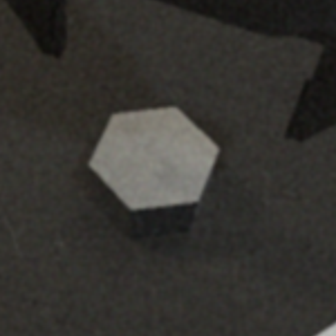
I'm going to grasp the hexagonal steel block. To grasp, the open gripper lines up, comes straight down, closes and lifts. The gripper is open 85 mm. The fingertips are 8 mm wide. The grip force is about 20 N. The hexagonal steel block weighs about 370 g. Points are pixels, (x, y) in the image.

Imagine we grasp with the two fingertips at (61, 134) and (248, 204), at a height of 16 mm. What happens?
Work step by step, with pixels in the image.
Way in: clear.
The fingers overlap it by 9 mm from their tips.
Width at the pads: 46 mm
Once gripped, the pads press on it head-on.
Weight: about 370 g
Center of mass: (152, 173), 0 mm horizontally from the middle of where it's gripped
The pads can hold that.
Answer: It's held firmly, and lifts cleanly.
